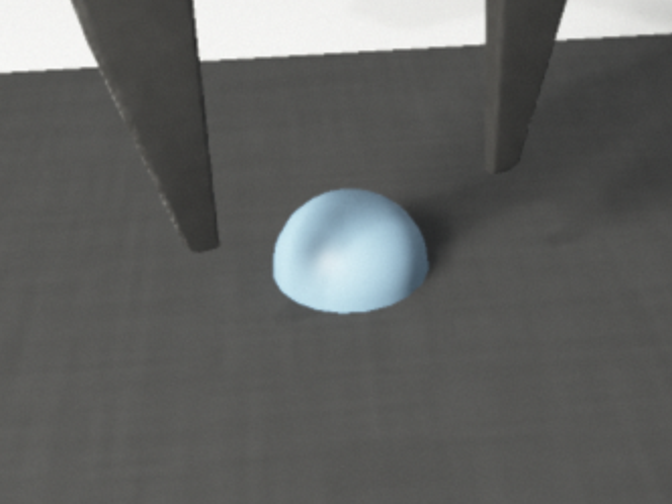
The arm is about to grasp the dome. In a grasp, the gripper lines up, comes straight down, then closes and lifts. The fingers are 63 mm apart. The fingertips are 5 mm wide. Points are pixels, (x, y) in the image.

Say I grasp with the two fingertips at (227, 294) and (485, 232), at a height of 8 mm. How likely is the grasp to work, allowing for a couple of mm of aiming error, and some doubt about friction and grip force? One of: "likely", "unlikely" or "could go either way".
could go either way
